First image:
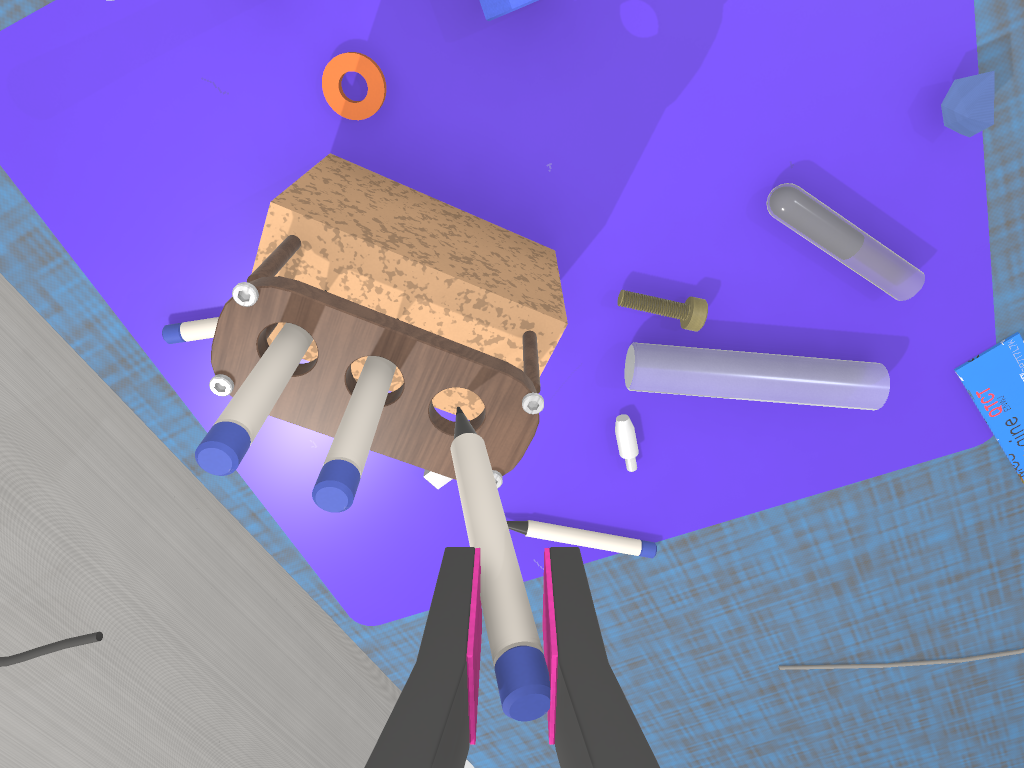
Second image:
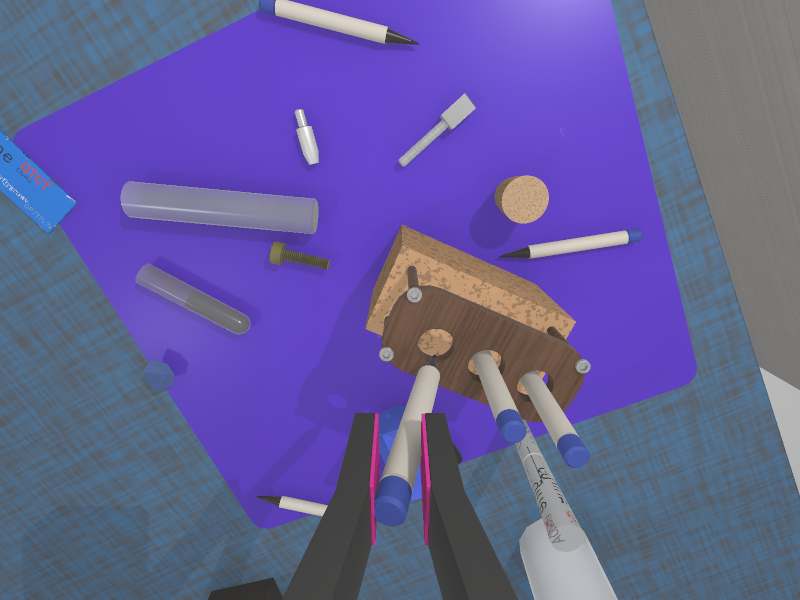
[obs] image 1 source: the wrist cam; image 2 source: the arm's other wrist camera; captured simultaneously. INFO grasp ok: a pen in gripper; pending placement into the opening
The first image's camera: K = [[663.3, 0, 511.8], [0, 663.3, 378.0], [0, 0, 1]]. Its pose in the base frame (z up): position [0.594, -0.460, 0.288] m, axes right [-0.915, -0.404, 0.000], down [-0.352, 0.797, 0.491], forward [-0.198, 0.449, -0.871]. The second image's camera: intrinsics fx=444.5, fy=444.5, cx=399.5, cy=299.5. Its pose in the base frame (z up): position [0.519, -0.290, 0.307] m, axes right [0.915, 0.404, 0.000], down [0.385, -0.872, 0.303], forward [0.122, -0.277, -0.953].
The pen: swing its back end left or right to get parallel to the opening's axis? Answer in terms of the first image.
Left

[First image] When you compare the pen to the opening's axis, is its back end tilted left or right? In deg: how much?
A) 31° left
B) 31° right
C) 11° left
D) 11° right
D

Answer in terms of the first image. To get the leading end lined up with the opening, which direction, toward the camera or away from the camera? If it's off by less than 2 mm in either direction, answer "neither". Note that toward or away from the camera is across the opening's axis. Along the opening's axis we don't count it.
Away

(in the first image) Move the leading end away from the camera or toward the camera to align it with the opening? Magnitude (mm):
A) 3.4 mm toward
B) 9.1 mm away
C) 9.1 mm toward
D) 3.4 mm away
D
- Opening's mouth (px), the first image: (457, 412)
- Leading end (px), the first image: (458, 407)
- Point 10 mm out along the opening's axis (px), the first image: (454, 431)
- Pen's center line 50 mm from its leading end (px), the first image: (486, 523)
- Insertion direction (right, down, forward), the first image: [0.00, -0.49, 0.87]
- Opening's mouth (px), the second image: (436, 346)
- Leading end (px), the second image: (434, 355)
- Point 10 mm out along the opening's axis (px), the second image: (437, 355)
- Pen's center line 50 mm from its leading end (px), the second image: (417, 415)
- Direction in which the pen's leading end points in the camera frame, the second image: [0.19, -0.29, 0.94]
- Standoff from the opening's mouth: 2.7 mm
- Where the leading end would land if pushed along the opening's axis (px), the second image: (434, 352)
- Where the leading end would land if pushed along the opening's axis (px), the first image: (459, 402)
